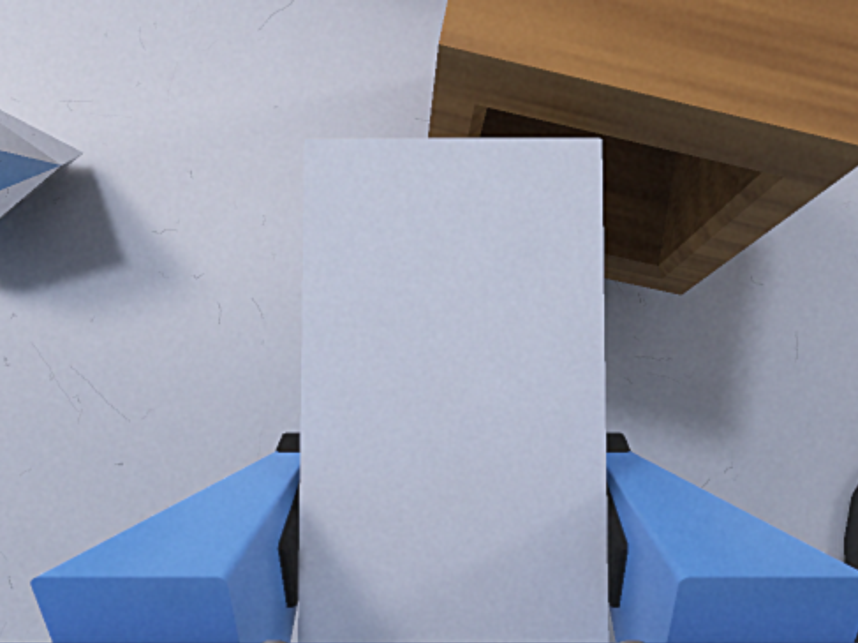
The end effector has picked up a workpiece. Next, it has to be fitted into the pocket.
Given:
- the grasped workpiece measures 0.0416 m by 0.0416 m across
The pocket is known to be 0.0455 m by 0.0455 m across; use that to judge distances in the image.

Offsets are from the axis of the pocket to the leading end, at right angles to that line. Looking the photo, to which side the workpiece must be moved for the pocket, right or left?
Right
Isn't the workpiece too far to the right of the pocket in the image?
No
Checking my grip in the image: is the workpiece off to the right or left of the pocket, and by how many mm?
Left, 23.8 mm
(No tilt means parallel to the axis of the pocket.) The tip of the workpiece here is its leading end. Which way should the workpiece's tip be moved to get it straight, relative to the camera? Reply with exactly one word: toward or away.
away
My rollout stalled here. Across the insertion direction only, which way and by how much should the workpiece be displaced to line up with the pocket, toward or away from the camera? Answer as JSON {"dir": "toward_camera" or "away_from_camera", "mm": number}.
{"dir": "away_from_camera", "mm": 13.7}
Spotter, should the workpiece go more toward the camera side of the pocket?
No
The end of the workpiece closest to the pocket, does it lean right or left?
It leans left.
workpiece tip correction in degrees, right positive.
10.8
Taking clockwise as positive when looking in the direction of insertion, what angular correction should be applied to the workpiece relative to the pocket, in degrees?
5.0°
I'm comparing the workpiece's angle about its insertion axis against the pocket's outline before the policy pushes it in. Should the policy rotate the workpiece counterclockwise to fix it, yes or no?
No.
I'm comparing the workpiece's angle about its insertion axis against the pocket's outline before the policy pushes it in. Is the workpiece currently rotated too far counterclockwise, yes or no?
Yes.
